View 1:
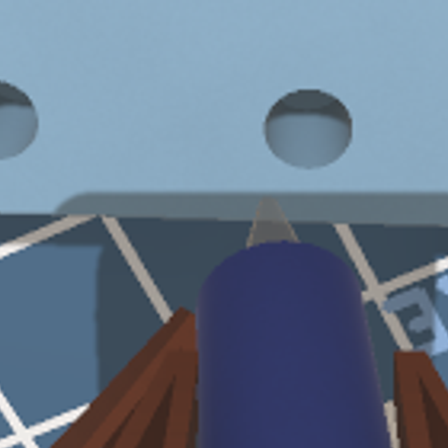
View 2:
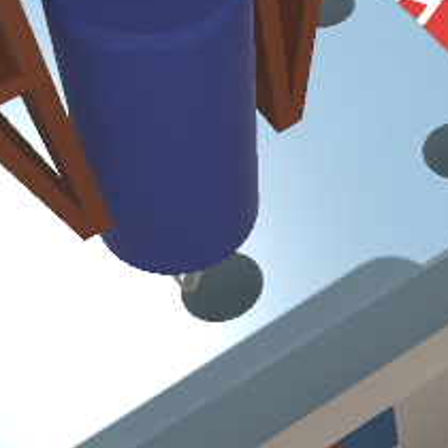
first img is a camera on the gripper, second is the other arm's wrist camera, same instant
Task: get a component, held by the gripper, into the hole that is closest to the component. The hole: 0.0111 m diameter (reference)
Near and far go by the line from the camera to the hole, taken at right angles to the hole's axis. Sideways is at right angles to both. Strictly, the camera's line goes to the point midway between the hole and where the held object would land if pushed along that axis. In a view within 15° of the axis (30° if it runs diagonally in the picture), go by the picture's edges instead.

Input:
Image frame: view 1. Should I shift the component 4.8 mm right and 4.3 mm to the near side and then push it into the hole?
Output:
No. Tilt the component's back end 5° left and 7° to the near side, pivoting on its tip. Then make that move, and guide it straight in.
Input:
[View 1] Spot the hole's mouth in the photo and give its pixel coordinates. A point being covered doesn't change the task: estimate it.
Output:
[308, 129]
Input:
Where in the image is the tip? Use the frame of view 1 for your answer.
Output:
[267, 203]
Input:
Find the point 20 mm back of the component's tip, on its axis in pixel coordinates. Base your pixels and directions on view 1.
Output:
[281, 325]
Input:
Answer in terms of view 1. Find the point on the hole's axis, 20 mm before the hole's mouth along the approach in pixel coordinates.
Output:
[310, 215]
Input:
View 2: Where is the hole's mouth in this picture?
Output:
[221, 285]
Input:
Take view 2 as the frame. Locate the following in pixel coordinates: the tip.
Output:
[188, 284]
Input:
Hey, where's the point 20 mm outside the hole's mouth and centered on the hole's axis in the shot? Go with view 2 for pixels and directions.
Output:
[191, 194]
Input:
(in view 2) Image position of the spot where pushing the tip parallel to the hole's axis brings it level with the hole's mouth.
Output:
[205, 327]
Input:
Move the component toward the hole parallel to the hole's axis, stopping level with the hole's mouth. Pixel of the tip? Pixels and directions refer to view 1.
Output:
[269, 159]
